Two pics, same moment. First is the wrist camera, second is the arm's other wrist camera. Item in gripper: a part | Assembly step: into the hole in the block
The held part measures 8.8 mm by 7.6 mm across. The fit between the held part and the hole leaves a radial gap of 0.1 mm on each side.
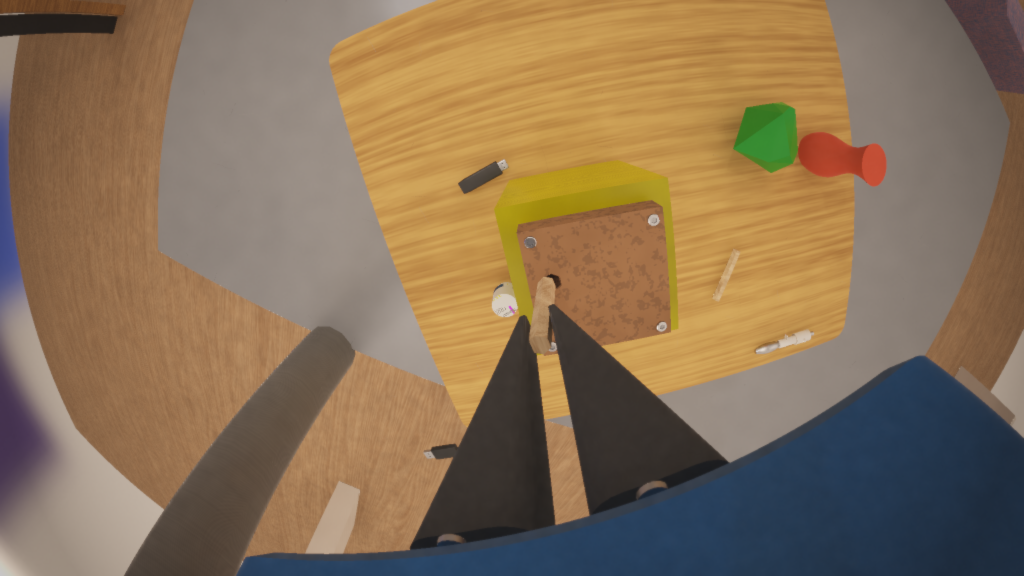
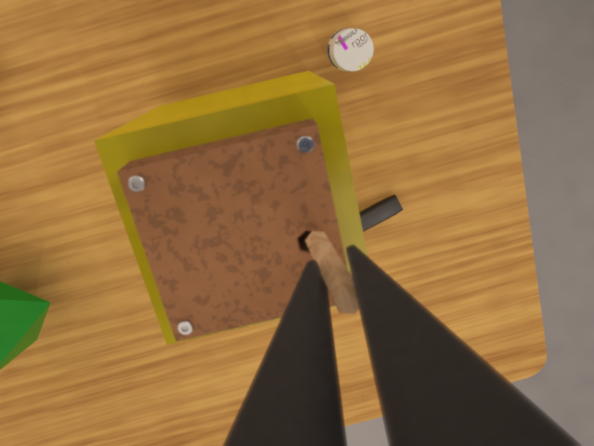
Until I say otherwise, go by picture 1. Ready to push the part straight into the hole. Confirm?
No. Tilt the part's rear end 5° to the right and 2° nearer to the camera, pivoting on its tip. Roll it 10° clockwise, as seen from its rear end. Move the part 2.7 mm to the right. Then push it straight in.
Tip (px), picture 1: (546, 284)
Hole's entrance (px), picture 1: (552, 282)
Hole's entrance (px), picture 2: (309, 242)
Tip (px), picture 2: (316, 241)
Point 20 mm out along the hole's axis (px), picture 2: (314, 263)
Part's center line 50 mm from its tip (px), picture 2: (347, 297)
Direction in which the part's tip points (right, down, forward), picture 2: [-0.13, -0.27, 0.95]
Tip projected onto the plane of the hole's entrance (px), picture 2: (316, 240)
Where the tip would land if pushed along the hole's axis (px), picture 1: (546, 283)
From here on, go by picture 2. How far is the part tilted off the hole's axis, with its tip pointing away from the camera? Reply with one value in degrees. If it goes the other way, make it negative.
+2
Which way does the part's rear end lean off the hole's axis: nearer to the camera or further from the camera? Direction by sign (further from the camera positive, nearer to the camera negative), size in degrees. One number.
-2
